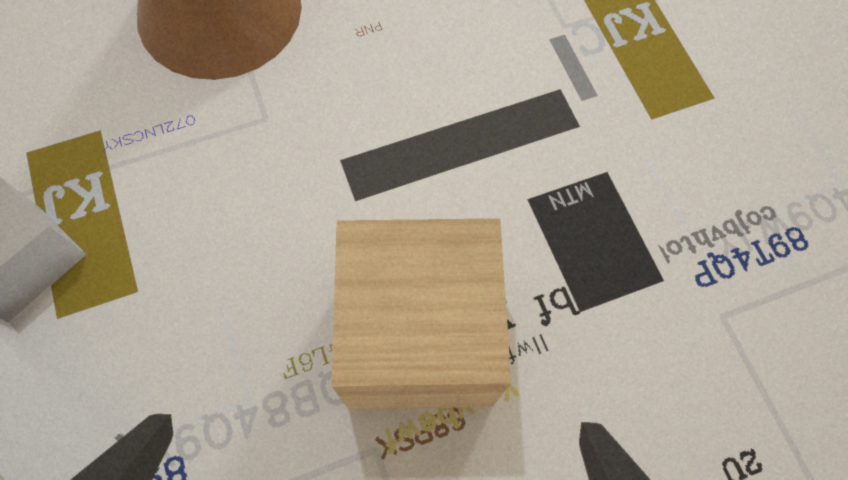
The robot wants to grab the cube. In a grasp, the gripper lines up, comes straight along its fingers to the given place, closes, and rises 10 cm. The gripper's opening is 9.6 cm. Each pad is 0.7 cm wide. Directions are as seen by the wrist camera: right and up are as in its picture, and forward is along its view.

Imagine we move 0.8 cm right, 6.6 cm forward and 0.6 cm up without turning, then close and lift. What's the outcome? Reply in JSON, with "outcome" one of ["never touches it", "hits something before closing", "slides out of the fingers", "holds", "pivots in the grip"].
{"outcome": "holds"}

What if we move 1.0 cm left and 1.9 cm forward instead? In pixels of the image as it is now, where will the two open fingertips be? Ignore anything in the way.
[163, 403] and [526, 410]

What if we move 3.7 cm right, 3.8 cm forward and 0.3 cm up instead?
[346, 379] and [676, 385]

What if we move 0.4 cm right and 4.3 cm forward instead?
[240, 385] and [561, 391]

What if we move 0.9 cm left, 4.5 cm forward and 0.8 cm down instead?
[195, 409] and [514, 415]
